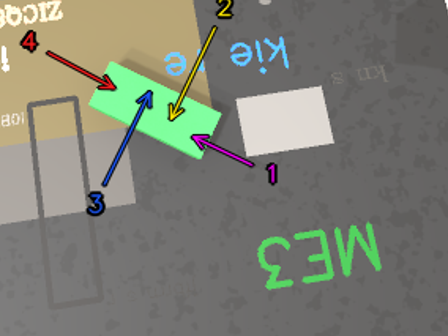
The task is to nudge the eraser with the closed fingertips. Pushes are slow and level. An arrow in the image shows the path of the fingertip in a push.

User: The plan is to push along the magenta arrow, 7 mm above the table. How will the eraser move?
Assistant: It slides along with almost no turn.
